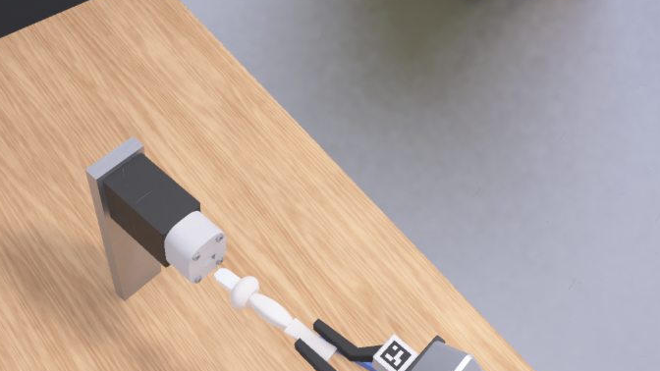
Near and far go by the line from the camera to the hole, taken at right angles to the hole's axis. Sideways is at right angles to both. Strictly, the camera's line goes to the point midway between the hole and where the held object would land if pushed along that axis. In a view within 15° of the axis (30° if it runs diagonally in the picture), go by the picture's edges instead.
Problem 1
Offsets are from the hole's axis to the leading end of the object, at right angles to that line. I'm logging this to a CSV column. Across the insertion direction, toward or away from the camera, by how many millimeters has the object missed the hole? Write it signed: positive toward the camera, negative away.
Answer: -3.7
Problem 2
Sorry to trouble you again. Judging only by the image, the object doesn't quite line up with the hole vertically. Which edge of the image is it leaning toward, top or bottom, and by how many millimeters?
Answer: Bottom, 2.3 mm
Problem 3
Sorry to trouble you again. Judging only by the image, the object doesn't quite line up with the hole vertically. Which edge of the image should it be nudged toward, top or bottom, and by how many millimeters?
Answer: Top, 2.3 mm
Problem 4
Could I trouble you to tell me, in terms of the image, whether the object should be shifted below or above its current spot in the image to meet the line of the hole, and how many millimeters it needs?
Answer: Above, 2.3 mm
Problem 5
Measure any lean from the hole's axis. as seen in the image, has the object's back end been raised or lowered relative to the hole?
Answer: it's been raised.
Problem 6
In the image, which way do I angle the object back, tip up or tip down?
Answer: Tip up
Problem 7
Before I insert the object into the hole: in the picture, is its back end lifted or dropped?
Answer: Lifted
